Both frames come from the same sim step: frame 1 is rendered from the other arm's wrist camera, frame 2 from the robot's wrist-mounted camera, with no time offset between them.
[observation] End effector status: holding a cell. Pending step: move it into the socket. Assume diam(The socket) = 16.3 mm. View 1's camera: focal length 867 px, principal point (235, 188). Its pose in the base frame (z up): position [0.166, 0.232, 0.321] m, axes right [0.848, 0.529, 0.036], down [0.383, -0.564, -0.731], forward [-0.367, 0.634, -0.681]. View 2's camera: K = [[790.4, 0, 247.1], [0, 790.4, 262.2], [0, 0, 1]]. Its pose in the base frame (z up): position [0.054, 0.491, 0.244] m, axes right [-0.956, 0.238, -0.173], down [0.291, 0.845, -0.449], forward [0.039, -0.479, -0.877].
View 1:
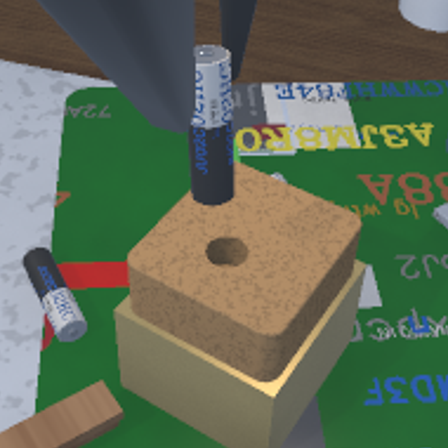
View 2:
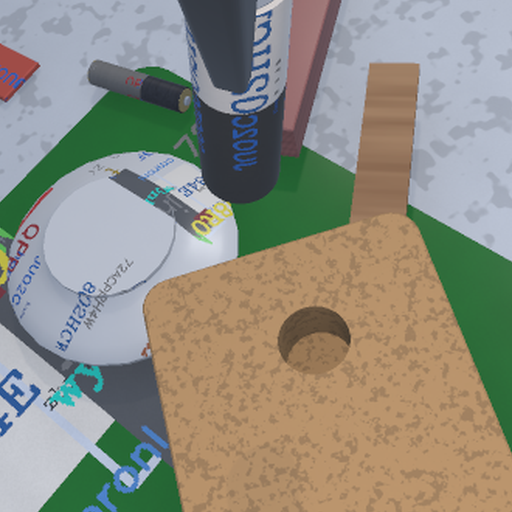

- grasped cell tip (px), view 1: (213, 194)
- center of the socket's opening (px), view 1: (227, 251)
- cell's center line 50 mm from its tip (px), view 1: (205, 53)
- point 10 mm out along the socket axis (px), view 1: (227, 233)
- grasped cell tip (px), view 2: (240, 170)
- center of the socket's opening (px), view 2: (313, 339)
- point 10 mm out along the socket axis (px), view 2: (309, 322)
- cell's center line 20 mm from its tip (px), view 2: (239, 107)
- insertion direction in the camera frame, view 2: [0.17, 0.45, 0.88]
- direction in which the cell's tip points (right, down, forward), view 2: [0.00, 0.39, 0.92]
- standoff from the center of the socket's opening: 45.7 mm
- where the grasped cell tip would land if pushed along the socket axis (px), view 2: (275, 278)
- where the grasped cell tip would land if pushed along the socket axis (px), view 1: (211, 285)
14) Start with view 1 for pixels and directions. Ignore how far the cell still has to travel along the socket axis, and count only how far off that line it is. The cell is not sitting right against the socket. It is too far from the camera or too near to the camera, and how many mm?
Too near to the camera, by 17.0 mm.
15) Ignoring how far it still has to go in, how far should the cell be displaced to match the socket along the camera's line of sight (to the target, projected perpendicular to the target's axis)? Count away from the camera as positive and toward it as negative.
+17.0 mm
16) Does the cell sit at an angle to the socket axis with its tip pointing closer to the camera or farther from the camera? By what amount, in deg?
closer, 10.1°
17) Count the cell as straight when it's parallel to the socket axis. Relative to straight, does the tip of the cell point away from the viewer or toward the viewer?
toward
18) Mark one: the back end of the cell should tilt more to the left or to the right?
right
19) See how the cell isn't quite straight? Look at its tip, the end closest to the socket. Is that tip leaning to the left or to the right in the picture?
Right
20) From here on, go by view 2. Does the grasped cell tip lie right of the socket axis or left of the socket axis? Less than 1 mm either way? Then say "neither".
left
